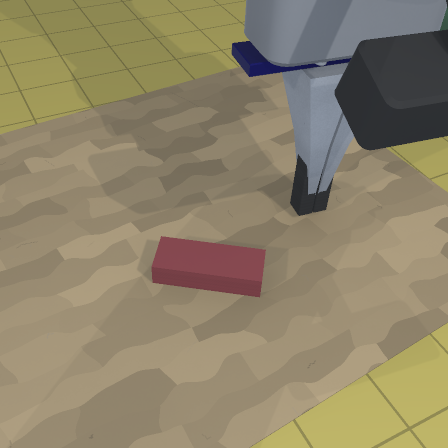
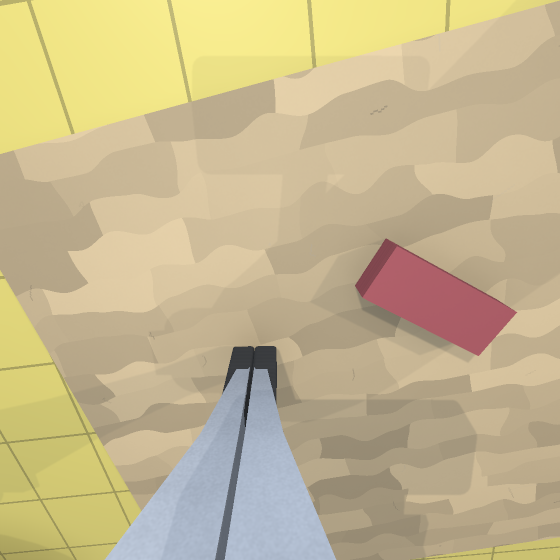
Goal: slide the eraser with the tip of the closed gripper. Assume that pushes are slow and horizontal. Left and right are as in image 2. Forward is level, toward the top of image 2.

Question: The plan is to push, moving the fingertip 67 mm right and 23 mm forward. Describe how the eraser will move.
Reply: It slides along with almost no turn.
